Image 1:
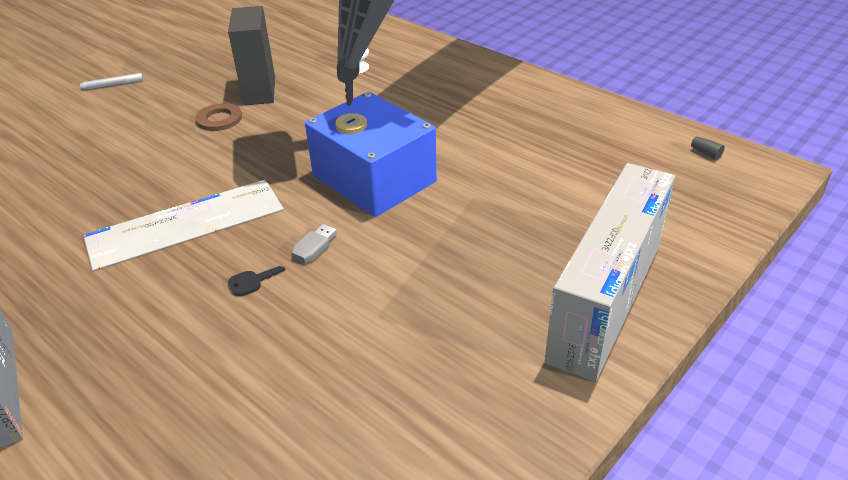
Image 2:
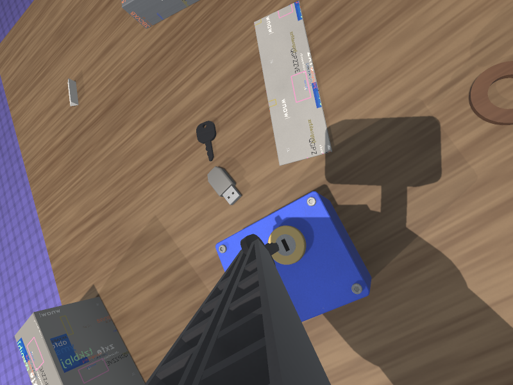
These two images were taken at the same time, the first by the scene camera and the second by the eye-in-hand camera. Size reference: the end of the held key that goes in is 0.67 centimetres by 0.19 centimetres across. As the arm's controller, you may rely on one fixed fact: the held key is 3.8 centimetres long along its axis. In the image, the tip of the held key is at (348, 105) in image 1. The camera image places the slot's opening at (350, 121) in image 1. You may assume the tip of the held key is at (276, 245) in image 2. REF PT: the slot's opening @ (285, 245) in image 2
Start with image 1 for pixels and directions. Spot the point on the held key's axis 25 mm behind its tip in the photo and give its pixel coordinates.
(348, 72)
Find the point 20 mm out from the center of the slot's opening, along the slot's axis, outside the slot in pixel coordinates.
(348, 97)
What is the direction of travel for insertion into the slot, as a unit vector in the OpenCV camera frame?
[0.03, 0.76, 0.65]
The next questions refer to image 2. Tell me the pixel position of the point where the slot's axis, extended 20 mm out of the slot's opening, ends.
(274, 246)
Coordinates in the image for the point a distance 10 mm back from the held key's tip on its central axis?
(270, 247)
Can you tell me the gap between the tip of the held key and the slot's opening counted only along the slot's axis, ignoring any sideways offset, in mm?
14.0 mm
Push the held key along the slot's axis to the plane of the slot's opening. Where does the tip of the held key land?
(283, 243)
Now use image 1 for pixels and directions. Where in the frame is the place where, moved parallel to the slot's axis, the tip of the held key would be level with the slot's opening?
(350, 121)
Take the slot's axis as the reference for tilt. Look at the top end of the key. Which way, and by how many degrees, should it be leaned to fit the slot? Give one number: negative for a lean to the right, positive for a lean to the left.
+5°
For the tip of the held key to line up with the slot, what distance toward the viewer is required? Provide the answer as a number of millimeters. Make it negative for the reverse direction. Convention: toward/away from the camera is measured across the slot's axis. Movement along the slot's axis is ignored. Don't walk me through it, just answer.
-1.1
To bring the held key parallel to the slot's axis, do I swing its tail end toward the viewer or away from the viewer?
Toward
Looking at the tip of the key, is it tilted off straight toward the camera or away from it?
Toward
